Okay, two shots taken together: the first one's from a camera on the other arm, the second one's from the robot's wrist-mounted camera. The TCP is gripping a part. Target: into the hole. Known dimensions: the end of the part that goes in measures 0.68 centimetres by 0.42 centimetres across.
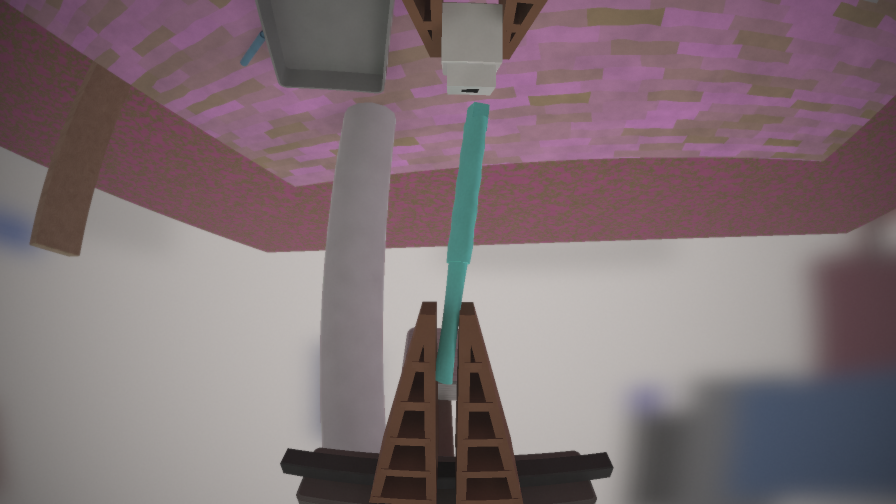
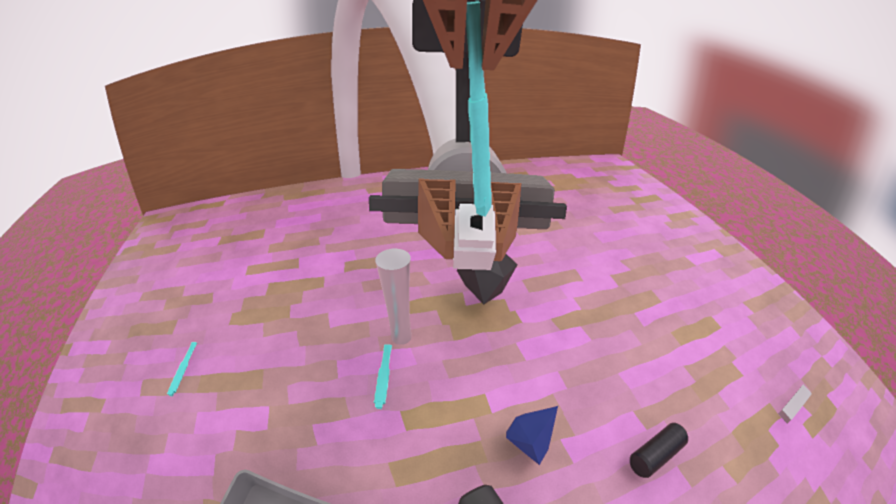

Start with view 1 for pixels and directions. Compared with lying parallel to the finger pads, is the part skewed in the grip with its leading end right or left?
Right

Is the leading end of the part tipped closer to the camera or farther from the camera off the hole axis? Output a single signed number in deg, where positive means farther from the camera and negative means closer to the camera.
23

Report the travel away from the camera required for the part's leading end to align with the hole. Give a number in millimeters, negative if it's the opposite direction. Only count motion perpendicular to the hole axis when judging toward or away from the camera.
1.7

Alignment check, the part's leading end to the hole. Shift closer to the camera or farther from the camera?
Farther

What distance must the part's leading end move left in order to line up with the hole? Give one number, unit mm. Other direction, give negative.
2.2

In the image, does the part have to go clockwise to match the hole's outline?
No.

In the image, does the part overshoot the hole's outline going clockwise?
Yes.

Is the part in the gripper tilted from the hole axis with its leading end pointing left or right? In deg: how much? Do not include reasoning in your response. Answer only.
Right, 5°

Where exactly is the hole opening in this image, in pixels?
(469, 90)

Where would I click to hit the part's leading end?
(477, 106)

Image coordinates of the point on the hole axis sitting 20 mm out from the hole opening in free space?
(468, 159)

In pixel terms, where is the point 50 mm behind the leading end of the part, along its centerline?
(454, 286)

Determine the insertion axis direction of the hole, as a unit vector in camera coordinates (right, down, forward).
[0.01, -0.97, -0.25]

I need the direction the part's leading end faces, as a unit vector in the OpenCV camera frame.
[0.13, -0.98, 0.13]

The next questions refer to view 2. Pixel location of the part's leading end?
(483, 211)

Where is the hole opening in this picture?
(476, 221)

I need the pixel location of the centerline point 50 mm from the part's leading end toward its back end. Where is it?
(476, 79)

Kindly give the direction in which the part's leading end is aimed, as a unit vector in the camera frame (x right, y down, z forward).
[0.08, 0.75, 0.65]

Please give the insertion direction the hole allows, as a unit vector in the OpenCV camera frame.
[-0.03, 0.45, 0.89]

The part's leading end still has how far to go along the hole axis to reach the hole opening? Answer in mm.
4.8 mm

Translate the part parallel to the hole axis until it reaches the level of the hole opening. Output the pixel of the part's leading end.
(482, 217)

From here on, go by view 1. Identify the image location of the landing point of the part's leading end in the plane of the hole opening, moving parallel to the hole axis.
(477, 90)

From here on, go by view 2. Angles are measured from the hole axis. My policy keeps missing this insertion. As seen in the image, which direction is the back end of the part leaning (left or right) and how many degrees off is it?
Left, 10 degrees

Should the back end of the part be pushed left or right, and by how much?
Right, 10°

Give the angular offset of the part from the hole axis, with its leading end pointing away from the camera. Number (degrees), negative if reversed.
-21

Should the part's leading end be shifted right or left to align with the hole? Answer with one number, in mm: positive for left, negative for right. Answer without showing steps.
1.8

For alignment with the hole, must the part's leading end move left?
Yes
